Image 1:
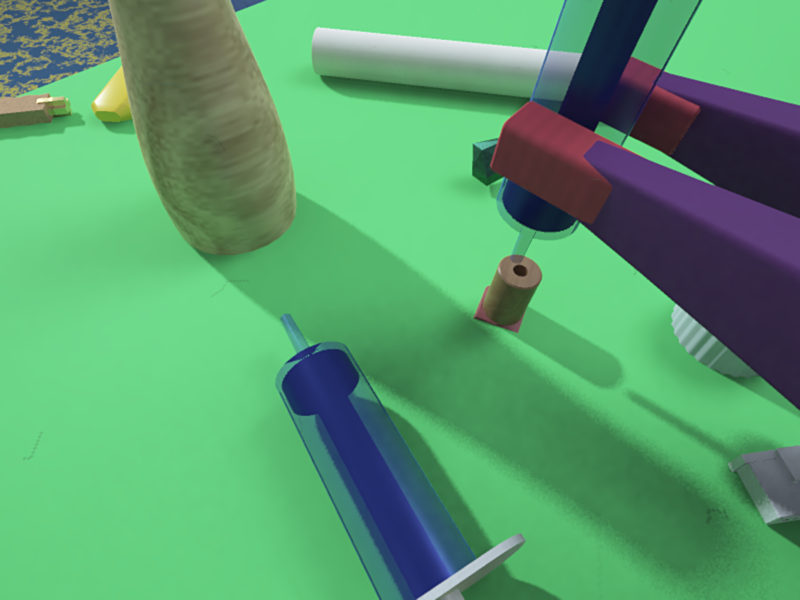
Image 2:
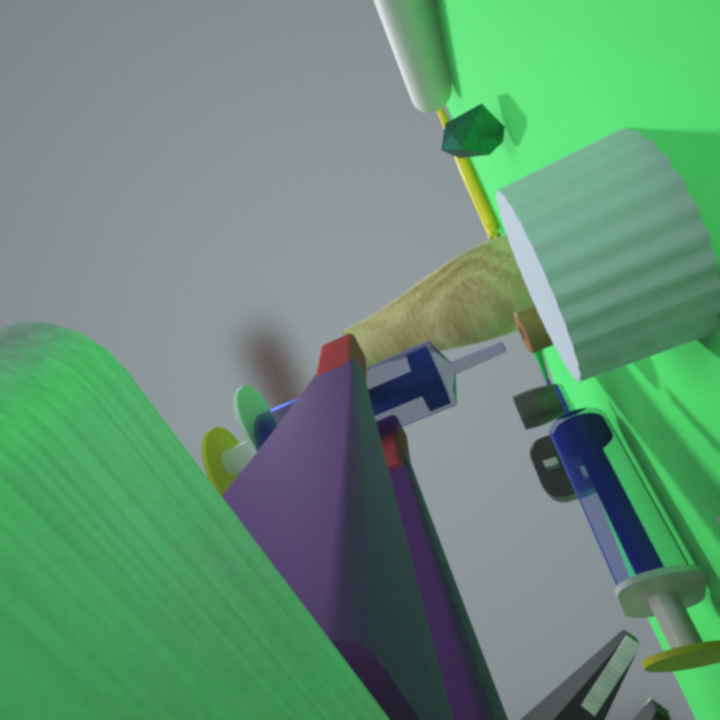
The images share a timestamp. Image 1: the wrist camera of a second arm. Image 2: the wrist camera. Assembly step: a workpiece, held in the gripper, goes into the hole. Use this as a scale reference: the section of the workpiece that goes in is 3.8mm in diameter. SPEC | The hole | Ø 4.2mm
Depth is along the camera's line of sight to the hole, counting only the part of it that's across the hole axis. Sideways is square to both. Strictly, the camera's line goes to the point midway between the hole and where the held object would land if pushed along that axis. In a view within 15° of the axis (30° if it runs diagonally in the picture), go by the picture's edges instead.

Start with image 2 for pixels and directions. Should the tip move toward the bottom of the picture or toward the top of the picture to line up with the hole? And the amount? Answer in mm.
Up, 1.4 mm

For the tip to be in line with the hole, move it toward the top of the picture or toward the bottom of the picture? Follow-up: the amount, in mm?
Up, 1.4 mm

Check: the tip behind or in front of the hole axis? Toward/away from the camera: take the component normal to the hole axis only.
Behind

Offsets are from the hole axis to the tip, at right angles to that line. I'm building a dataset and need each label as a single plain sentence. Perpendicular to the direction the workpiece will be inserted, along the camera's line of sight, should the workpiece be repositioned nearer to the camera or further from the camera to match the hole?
It should be repositioned nearer to the camera.
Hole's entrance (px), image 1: (520, 270)
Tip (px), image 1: (516, 259)
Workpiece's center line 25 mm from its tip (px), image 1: (548, 185)
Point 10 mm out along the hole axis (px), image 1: (532, 245)
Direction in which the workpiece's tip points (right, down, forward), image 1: [-0.10, 0.58, 0.81]
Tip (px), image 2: (504, 346)
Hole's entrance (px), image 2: (522, 333)
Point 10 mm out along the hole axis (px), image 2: (486, 348)
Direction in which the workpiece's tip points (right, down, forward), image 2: [0.90, -0.40, -0.18]
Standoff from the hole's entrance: 5.5 mm
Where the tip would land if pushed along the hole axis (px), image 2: (523, 338)
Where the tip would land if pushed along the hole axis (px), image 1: (510, 272)

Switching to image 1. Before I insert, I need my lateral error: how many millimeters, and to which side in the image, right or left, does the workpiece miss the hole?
2.3 mm, left
